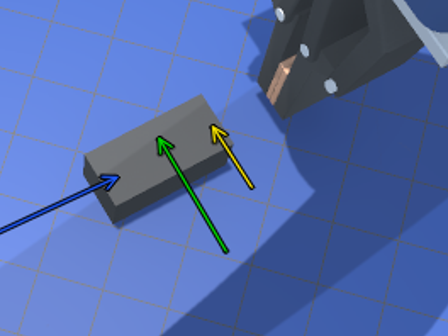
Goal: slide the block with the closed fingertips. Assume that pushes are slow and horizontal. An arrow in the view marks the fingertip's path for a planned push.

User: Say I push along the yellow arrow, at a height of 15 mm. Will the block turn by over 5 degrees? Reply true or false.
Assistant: true
